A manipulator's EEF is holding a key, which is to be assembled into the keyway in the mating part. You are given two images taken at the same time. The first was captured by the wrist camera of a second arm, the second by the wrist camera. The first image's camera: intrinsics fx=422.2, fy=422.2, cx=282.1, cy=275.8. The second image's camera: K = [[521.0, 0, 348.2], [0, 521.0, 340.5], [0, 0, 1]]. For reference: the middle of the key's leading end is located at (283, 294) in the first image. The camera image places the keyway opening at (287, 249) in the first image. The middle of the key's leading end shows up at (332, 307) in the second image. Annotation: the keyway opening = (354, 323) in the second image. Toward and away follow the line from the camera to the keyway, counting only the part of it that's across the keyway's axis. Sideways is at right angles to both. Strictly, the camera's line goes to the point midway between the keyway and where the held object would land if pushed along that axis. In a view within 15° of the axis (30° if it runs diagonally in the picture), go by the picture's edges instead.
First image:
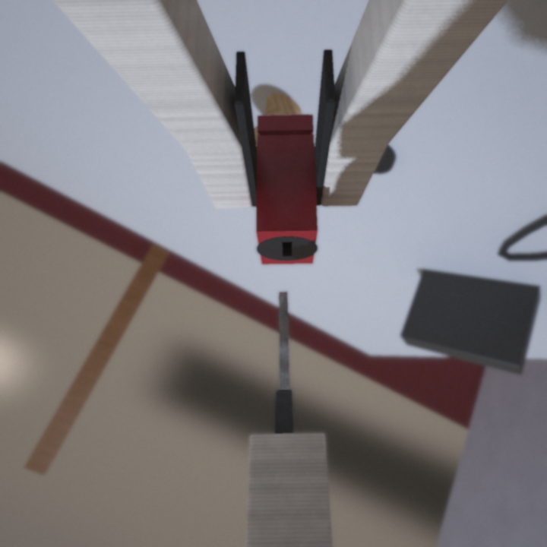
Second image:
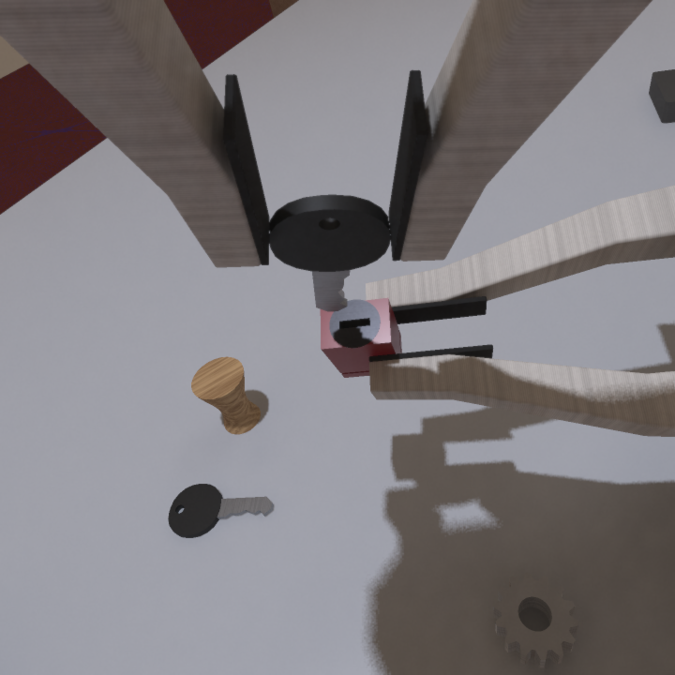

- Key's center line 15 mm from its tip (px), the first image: (284, 354)
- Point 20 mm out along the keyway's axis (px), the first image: (288, 333)
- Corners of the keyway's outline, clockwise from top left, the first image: (281, 241), (292, 241), (291, 256), (282, 256)
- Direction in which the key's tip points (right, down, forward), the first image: [-0.01, -0.85, 0.53]
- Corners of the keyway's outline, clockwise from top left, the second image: (339, 321), (369, 317), (370, 325), (339, 328)
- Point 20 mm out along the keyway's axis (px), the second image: (338, 293)
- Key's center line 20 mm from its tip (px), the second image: (331, 272)
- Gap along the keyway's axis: 10 mm
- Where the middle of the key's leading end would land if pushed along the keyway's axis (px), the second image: (340, 321)
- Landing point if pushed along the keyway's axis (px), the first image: (283, 255)

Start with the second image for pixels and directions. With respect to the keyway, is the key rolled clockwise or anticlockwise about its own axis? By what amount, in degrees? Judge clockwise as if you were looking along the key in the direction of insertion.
1° anticlockwise

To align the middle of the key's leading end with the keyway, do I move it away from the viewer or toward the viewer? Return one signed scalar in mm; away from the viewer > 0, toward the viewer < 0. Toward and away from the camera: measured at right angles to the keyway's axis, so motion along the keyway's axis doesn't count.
-3

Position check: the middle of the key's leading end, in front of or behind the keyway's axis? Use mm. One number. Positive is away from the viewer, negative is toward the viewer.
3

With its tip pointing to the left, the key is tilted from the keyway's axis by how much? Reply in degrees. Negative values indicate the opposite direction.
11

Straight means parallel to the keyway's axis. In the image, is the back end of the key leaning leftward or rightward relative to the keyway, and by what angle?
Rightward, 11°
